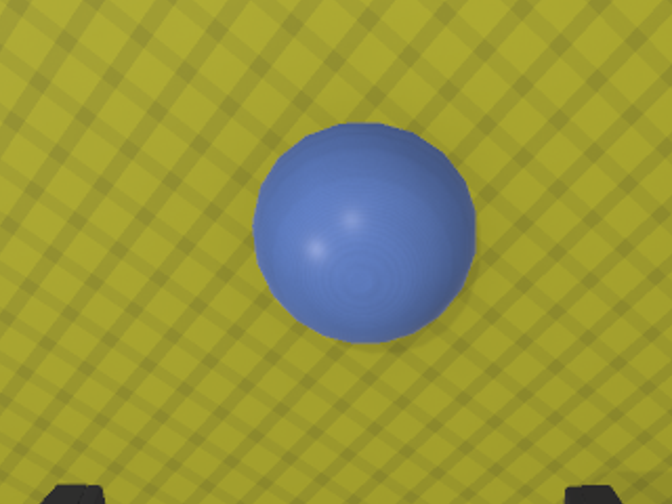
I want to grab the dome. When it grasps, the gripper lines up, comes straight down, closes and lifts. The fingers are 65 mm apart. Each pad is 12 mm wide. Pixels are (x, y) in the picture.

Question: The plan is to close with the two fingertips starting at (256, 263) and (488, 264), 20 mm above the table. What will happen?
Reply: It slips out of the fingers as they lift.
